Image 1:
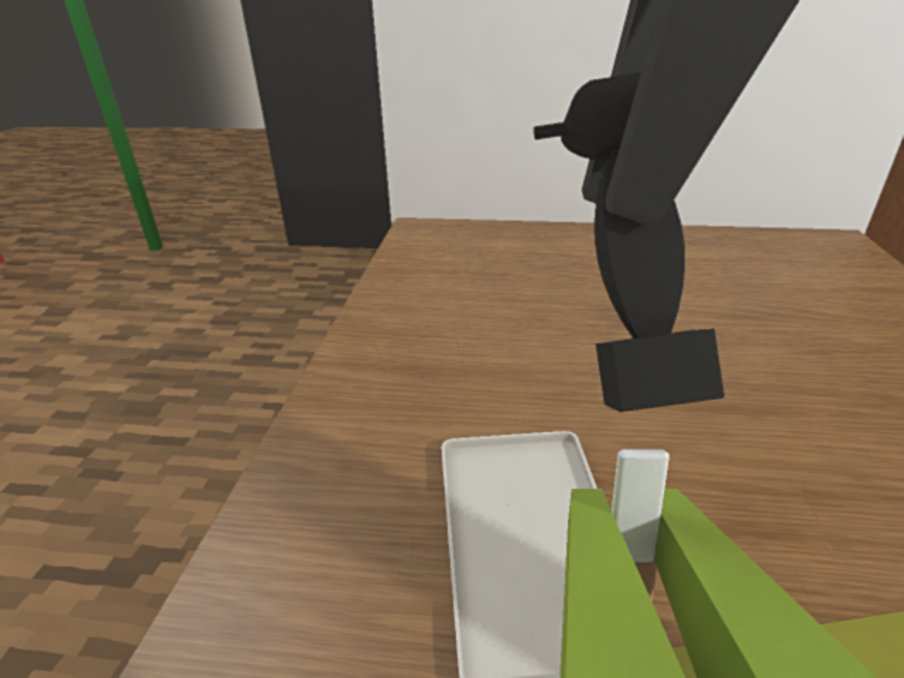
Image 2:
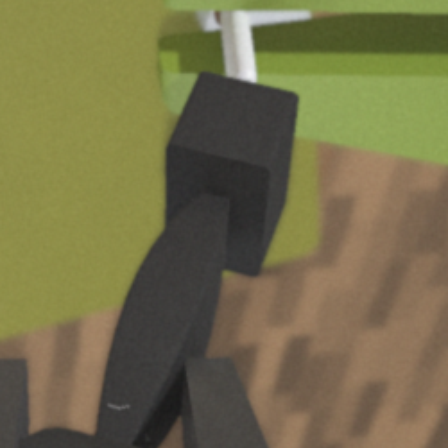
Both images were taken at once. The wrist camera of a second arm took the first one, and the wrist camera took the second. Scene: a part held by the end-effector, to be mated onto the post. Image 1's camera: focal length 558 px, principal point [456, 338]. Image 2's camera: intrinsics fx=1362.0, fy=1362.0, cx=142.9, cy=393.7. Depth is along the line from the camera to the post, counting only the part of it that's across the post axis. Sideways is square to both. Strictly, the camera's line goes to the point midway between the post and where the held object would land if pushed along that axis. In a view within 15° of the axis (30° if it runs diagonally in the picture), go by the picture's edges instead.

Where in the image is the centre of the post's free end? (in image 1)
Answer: [643, 451]
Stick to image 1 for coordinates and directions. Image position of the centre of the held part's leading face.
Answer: [661, 402]
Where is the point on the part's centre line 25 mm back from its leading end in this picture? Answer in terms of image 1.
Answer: [641, 268]
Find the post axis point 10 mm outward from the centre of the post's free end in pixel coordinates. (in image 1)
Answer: [649, 403]
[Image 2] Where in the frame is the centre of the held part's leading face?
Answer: [244, 139]
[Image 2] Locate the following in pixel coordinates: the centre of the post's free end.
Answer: [244, 105]
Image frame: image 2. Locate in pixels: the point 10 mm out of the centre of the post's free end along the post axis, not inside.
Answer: [251, 156]
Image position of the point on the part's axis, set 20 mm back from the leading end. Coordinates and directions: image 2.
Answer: [193, 265]
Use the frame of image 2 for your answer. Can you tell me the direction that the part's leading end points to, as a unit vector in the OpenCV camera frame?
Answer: [0.32, -0.79, 0.53]
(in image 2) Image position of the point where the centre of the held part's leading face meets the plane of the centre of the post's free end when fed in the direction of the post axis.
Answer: [238, 89]
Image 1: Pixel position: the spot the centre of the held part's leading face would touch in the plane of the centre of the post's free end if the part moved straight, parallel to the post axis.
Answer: [654, 449]
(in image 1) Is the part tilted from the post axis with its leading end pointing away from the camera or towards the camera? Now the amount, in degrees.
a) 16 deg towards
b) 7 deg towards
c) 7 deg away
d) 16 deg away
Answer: a
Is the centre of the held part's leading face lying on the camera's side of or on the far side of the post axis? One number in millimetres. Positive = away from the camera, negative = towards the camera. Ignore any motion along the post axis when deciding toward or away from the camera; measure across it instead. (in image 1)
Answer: 2
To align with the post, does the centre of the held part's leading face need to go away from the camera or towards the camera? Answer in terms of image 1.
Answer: towards
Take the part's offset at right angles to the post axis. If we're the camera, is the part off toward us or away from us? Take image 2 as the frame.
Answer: toward us
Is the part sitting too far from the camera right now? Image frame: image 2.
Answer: No
